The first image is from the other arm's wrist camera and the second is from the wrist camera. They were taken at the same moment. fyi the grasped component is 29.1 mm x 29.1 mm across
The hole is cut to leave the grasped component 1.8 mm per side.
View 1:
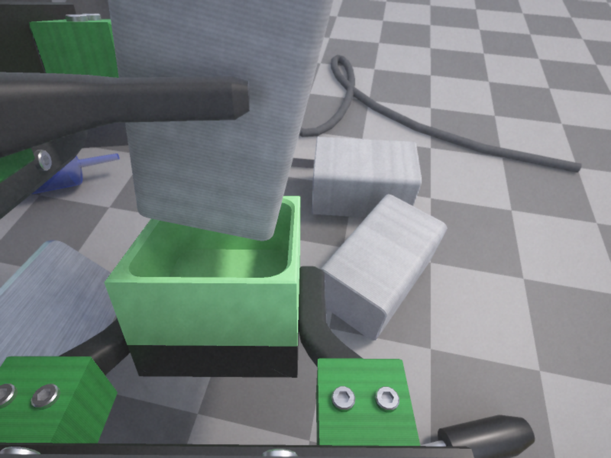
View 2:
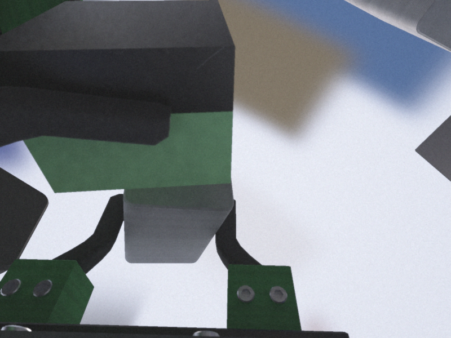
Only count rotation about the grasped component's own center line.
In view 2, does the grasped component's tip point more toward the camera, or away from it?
toward

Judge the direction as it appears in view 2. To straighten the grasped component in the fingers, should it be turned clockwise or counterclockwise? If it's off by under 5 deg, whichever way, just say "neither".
clockwise

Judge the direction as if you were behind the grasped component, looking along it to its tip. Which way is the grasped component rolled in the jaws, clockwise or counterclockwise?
clockwise
